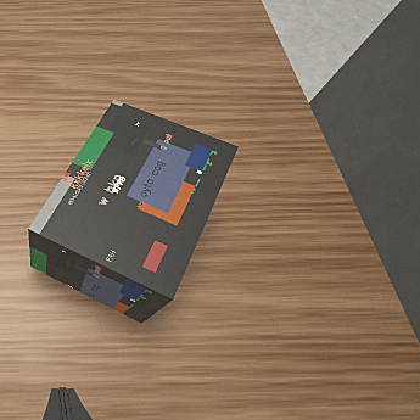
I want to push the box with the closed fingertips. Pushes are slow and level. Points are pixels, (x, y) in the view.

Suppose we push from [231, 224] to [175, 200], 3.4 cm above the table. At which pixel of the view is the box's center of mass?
[127, 210]

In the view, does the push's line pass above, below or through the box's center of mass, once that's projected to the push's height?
Above it

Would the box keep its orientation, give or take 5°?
No
